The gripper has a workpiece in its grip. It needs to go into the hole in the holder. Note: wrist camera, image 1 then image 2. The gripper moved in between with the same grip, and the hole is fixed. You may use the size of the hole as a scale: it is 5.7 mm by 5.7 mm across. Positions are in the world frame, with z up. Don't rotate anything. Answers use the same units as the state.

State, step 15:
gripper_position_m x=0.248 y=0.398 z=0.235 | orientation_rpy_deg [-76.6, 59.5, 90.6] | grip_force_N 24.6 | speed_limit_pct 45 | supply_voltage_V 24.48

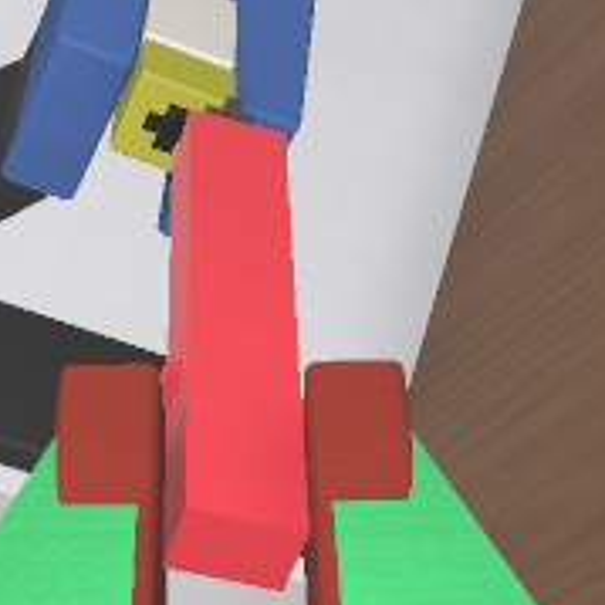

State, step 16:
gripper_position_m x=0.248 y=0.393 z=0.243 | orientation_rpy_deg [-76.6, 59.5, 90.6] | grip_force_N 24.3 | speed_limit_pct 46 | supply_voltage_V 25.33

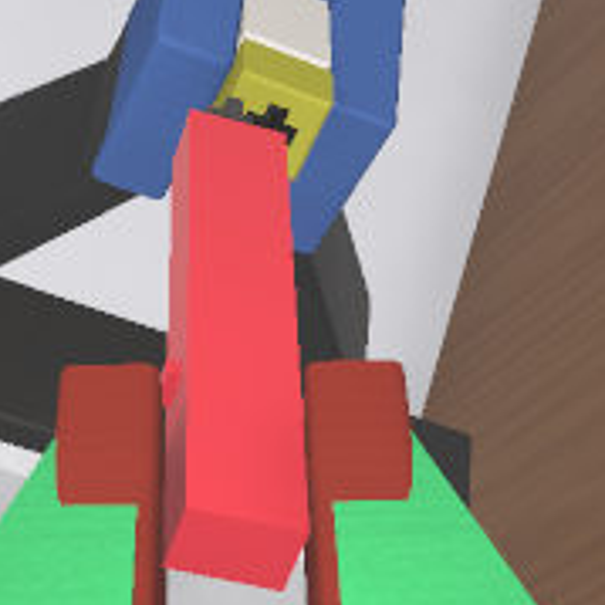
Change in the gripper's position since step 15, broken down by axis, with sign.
x=0.000 y=-0.005 z=0.008
